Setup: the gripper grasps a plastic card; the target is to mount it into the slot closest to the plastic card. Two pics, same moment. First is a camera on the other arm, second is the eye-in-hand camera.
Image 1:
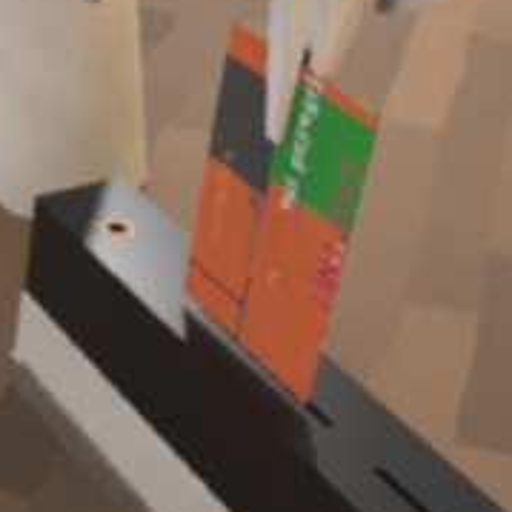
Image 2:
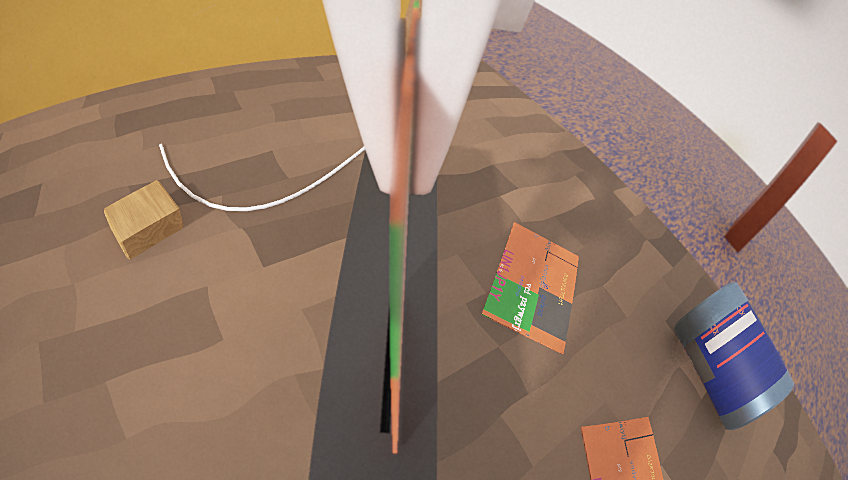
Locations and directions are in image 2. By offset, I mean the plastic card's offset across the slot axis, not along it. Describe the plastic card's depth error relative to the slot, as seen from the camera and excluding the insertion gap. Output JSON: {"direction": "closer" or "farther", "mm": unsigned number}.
{"direction": "closer", "mm": 7}
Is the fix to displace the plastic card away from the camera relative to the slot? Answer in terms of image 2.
Yes
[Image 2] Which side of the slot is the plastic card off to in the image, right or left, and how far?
Right, 2 mm
